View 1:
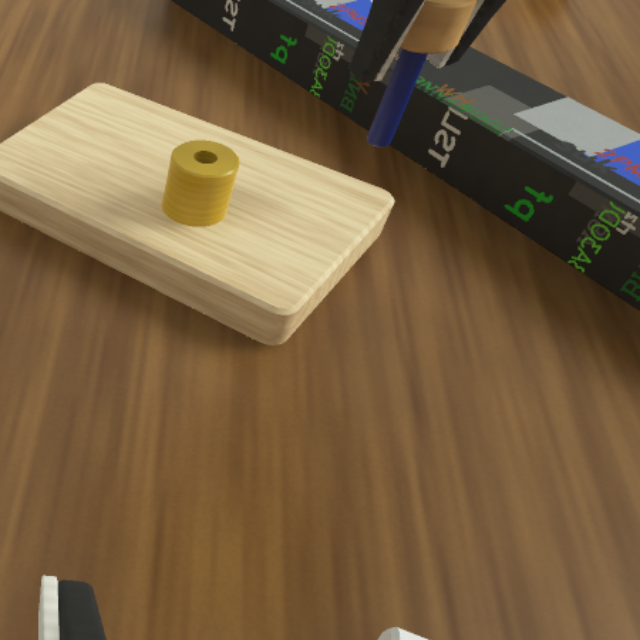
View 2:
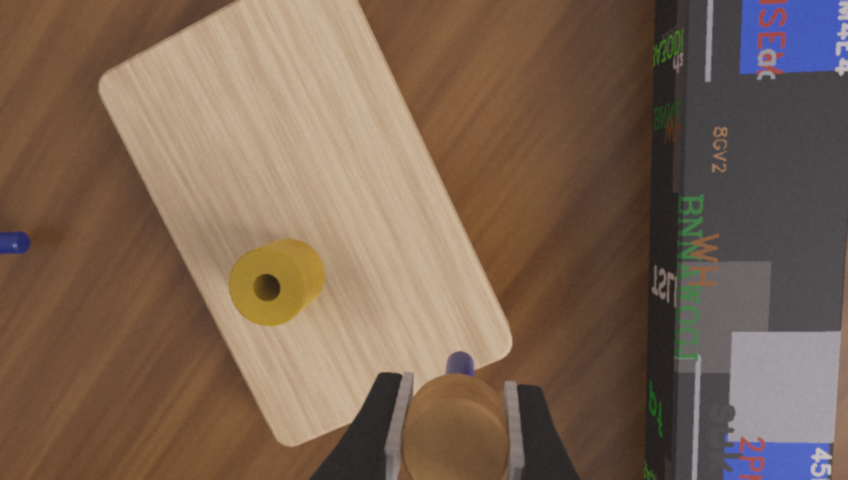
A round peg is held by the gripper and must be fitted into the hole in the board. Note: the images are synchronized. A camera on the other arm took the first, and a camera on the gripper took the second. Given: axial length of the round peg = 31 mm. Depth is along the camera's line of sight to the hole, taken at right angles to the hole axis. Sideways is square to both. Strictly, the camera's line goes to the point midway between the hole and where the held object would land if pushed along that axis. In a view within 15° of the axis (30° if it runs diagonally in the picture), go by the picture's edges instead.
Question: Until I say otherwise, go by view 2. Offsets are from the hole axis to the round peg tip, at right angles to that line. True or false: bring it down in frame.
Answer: False

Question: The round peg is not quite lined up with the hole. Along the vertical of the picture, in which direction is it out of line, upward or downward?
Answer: Downward
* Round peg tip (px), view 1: (377, 142)
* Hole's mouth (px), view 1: (205, 157)
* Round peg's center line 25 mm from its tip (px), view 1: (426, 22)
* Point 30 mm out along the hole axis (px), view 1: (239, 12)
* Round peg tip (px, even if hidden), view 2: (460, 363)
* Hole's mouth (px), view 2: (266, 287)
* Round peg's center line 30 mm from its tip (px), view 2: (454, 448)
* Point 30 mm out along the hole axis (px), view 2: (181, 337)
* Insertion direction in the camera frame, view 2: [0.08, -0.13, 0.99]
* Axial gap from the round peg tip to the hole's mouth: 1.6 mm
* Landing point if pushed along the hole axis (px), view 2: (460, 360)
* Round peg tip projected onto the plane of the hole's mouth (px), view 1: (375, 149)
